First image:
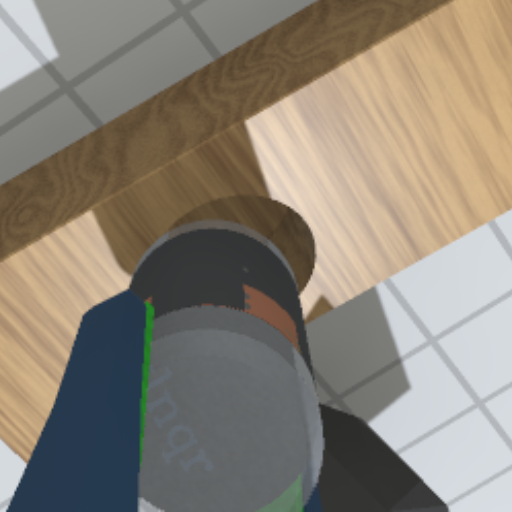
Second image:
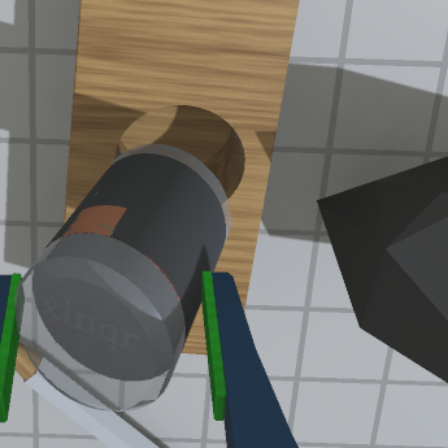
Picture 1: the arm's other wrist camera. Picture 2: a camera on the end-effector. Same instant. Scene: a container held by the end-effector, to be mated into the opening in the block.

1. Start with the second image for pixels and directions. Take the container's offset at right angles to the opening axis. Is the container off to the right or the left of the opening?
It's off to the left.
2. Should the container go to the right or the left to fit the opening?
It should go to the right.
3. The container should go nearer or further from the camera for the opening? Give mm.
Nearer, 3.4 mm.
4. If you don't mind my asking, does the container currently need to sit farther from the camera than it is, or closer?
closer
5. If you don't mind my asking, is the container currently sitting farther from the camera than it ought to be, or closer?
farther
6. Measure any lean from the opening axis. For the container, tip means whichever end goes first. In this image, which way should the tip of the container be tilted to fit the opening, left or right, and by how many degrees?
Left, 21 degrees
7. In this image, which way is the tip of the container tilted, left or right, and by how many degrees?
Right, 21 degrees
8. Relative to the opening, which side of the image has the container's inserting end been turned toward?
Right
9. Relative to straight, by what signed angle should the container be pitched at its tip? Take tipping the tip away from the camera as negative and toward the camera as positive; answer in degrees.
+6°
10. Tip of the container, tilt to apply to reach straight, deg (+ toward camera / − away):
6°
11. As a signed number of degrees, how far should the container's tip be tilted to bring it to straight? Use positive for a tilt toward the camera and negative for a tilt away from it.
+6°
